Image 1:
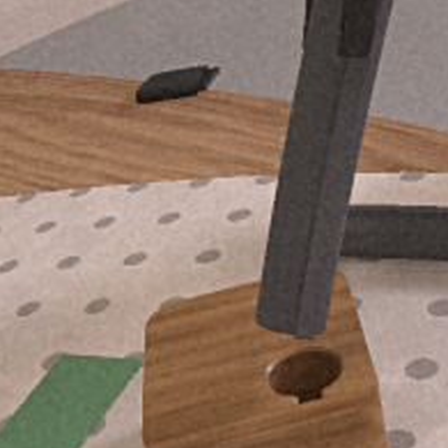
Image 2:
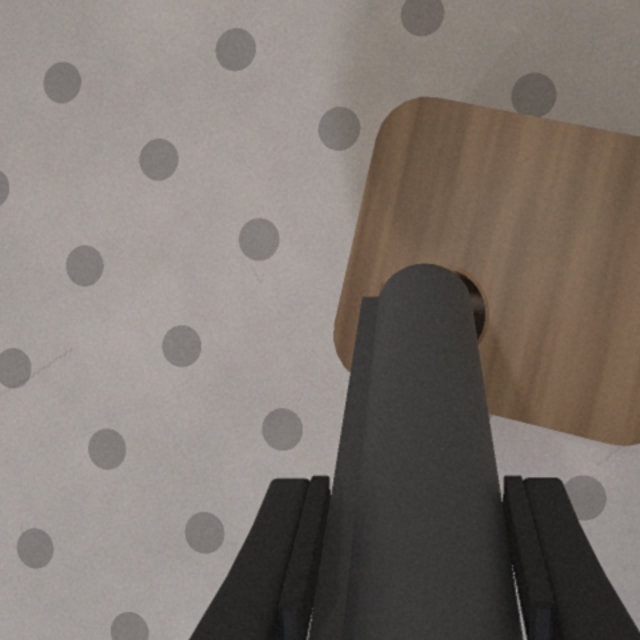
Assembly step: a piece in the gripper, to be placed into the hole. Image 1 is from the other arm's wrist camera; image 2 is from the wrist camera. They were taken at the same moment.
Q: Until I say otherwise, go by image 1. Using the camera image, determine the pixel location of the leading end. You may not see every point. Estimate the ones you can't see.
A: (290, 325)

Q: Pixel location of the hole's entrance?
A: (303, 370)

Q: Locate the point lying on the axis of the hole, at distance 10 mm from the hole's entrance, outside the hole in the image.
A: (296, 338)

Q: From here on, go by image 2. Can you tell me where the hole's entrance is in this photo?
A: (438, 314)

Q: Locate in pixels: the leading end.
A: (424, 307)

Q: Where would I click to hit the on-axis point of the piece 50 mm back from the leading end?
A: (427, 441)

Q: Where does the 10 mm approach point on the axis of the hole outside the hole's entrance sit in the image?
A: (430, 312)

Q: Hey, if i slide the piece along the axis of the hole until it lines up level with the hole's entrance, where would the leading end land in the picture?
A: (437, 309)

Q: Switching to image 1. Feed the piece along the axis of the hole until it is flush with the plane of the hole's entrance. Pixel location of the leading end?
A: (300, 372)

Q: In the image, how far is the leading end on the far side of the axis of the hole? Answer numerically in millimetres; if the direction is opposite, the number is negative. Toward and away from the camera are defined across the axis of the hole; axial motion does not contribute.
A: -0.5

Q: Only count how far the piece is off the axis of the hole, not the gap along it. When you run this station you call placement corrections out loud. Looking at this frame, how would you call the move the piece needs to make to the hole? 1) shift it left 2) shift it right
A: 2

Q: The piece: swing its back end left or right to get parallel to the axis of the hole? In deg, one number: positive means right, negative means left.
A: -21

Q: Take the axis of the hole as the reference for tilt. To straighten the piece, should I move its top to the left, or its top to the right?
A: Top to the left

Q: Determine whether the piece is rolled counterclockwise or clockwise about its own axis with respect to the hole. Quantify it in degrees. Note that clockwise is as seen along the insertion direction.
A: counterclockwise, 11 degrees

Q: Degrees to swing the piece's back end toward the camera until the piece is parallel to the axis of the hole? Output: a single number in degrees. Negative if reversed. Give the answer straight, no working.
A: 16

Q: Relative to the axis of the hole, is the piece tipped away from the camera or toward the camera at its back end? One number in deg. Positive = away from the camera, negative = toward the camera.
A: 16
